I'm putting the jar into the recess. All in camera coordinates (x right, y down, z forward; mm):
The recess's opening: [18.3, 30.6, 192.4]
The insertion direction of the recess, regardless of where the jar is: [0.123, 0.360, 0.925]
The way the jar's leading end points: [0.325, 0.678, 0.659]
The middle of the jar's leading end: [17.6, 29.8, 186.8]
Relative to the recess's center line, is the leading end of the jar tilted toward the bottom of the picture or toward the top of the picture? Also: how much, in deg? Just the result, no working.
Down, 23 deg

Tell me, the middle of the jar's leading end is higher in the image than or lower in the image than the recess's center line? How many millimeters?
Lower, 1.3 mm

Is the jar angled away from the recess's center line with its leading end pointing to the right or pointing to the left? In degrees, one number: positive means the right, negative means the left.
13
